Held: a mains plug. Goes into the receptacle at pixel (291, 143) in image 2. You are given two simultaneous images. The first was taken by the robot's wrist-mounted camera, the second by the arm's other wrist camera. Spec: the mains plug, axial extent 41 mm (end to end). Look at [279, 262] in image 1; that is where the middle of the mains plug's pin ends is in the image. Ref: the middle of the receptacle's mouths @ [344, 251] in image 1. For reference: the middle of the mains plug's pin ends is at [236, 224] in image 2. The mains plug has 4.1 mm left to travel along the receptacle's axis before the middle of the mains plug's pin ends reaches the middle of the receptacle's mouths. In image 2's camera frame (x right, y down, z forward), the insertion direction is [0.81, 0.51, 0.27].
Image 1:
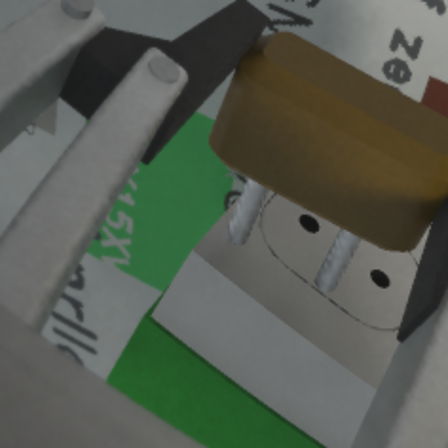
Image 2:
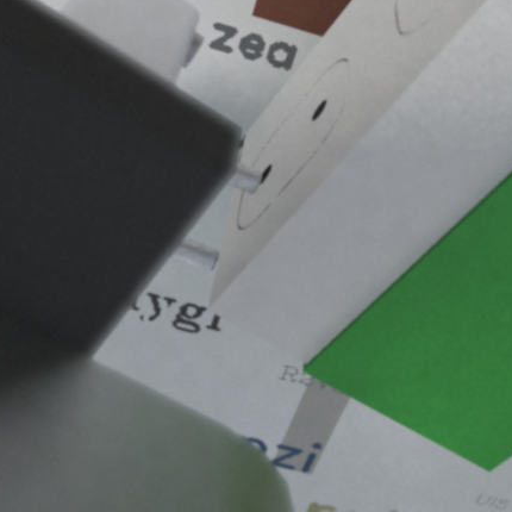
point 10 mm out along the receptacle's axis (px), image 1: [369, 222]
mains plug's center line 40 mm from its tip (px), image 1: [360, 96]
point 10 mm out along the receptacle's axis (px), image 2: [250, 117]
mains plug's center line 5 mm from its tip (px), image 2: [211, 213]
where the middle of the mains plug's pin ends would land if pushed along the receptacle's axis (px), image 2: [254, 234]
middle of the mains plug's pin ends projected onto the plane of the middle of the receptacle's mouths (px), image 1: [270, 274]

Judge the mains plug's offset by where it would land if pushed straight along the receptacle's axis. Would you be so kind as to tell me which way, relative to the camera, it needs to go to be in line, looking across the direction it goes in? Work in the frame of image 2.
Away from the camera

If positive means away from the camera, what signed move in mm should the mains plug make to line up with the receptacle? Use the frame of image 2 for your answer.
+11.7 mm

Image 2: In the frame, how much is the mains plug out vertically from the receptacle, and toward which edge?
18.9 mm, toward the bottom edge

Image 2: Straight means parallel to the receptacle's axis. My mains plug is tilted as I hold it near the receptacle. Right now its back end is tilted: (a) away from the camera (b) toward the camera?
a

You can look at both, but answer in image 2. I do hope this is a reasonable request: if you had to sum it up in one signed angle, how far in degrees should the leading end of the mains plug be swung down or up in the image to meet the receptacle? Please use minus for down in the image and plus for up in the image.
-8°

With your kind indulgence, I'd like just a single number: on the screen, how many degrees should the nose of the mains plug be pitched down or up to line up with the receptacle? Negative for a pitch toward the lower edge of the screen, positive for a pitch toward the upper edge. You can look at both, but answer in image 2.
-8°

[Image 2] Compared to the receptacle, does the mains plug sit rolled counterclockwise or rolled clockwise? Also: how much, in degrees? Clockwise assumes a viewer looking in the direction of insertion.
counterclockwise, 5°

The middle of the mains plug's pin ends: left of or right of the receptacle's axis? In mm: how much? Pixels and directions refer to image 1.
left, 8.7 mm
